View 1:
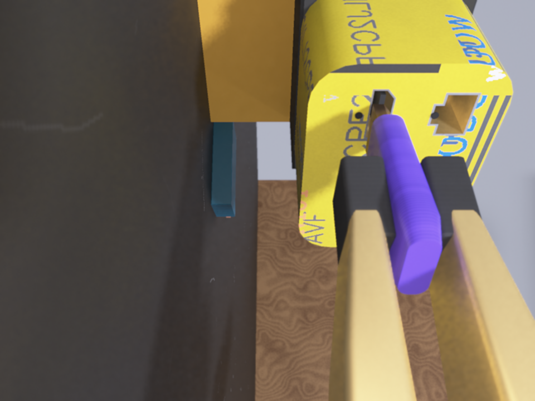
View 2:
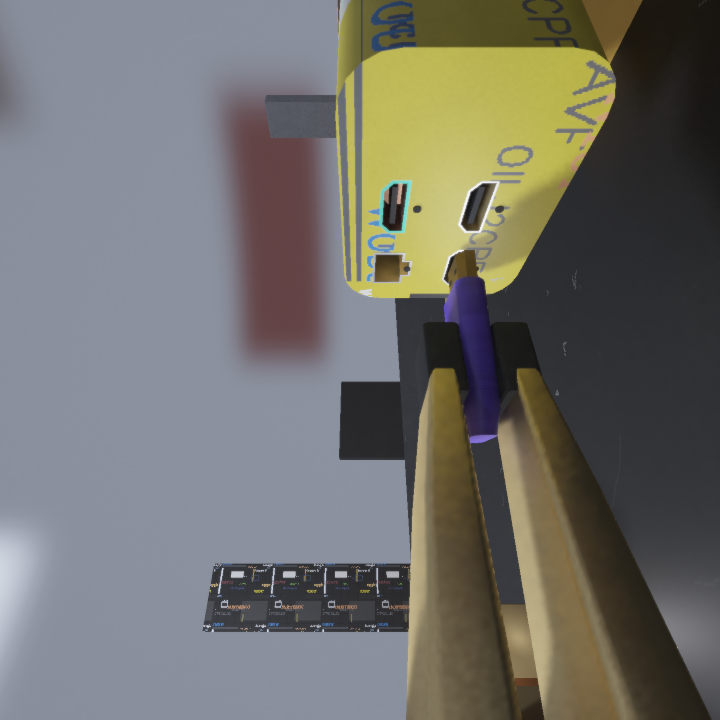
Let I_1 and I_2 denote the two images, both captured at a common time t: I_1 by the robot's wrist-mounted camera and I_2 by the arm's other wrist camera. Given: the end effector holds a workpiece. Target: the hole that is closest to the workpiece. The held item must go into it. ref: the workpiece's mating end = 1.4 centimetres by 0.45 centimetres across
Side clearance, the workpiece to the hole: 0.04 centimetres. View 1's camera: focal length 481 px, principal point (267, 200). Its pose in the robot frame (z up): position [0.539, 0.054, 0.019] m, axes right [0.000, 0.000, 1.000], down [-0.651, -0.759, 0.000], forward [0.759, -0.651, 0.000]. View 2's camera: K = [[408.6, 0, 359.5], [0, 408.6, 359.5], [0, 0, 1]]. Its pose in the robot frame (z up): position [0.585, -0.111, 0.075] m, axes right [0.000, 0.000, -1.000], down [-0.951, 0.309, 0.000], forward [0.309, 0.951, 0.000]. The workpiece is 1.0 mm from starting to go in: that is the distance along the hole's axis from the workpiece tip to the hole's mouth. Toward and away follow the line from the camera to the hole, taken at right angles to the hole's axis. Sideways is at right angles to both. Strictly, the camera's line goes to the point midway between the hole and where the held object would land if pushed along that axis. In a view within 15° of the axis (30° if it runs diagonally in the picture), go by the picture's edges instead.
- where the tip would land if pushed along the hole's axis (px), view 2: (459, 261)
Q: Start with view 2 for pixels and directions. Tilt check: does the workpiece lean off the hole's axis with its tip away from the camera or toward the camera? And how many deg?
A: 7 deg toward
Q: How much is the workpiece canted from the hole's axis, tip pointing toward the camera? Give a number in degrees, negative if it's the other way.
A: 7
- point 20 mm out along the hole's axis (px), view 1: (393, 170)
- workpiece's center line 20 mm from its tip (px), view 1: (391, 175)
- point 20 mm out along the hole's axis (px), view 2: (463, 330)
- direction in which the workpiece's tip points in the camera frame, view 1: [0.01, -0.66, 0.75]
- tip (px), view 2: (459, 263)
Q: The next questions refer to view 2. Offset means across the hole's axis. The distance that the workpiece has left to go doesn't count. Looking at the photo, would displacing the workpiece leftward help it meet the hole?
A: Yes
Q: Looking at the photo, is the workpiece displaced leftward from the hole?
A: No
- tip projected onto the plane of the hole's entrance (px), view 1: (377, 125)
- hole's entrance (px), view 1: (380, 115)
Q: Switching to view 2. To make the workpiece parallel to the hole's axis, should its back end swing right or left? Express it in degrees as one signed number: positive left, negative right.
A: -1
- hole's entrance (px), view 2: (456, 268)
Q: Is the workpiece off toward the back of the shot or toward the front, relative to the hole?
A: Toward the front
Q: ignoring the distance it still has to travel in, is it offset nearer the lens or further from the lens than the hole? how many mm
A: nearer the lens, 3.1 mm
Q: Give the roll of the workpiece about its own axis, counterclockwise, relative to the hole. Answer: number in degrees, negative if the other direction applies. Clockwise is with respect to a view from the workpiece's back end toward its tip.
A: 0
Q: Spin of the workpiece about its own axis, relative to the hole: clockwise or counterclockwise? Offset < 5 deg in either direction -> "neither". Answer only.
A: neither
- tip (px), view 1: (377, 127)
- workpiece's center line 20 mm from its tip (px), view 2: (466, 331)
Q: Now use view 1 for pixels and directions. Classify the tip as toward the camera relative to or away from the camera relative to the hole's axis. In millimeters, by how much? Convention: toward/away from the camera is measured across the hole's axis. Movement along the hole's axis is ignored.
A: 3.0 mm away
